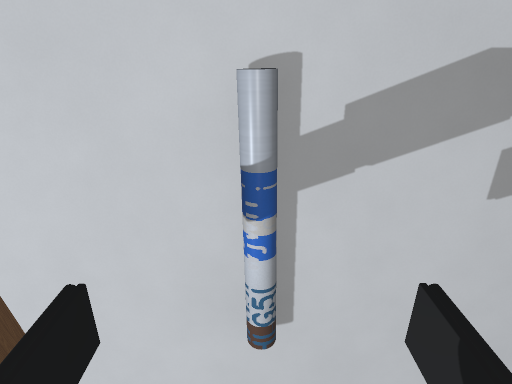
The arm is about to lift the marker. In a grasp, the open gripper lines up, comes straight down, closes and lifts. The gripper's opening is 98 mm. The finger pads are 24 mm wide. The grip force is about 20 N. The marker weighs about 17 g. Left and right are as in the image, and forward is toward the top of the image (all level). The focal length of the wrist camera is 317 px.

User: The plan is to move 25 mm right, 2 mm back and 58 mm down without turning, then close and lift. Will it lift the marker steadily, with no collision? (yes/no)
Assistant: yes

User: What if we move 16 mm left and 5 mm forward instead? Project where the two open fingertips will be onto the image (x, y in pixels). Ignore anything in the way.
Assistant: (38, 300) and (362, 300)

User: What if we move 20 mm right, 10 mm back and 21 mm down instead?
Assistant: (178, 293) and (433, 292)
